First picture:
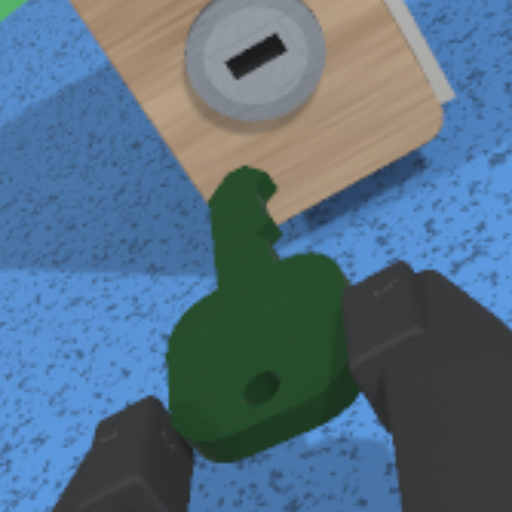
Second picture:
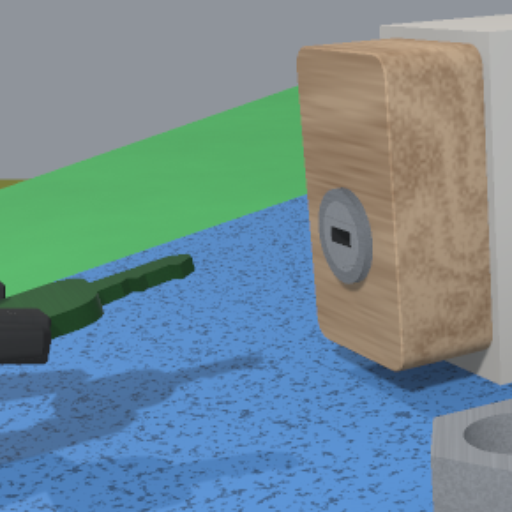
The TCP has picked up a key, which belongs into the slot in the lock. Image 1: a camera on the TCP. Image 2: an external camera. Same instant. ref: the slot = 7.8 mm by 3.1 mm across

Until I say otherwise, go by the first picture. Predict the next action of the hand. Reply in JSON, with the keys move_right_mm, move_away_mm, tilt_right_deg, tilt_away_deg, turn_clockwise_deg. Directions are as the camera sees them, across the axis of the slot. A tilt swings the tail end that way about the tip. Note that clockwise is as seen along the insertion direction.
{"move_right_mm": 4.7, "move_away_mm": -2.7, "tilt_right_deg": 2, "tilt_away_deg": -12, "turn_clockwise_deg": 0}

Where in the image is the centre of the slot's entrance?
x=256, y=56

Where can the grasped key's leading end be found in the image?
x=241, y=177

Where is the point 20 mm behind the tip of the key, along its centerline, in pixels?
x=257, y=298

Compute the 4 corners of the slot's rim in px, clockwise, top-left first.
x=224, y=61, x=276, y=32, x=288, y=51, x=236, y=80

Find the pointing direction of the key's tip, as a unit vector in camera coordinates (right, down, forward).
[-0.12, -0.64, 0.76]

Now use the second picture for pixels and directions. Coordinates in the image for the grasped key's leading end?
x=191, y=261

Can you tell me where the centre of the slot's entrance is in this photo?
x=340, y=236

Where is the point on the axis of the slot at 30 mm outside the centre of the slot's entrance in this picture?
x=192, y=263

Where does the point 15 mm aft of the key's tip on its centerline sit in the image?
x=112, y=288

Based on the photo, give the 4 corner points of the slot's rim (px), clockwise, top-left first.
x=330, y=225, x=350, y=232, x=351, y=248, x=331, y=241

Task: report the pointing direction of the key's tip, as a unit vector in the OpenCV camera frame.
[0.86, -0.35, 0.36]

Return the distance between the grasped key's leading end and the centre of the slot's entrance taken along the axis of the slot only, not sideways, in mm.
28.1 mm

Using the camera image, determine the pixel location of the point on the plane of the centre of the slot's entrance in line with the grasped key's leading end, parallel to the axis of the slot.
x=328, y=237

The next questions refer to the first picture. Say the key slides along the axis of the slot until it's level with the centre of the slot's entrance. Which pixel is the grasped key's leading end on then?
x=224, y=82

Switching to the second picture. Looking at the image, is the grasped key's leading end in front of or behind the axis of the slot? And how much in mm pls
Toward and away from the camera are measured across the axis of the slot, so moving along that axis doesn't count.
Behind, 5.4 mm

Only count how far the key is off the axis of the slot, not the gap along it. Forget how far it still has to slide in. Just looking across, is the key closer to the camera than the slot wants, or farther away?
farther away
